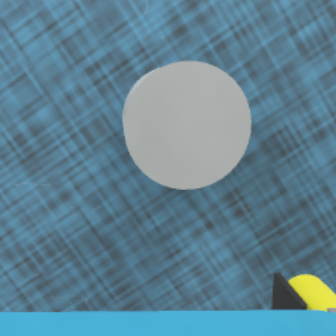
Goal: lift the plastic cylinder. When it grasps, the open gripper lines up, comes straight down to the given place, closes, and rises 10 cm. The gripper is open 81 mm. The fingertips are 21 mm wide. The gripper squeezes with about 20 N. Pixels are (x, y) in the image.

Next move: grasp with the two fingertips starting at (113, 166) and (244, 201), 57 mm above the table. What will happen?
It slips out as the fingers close.
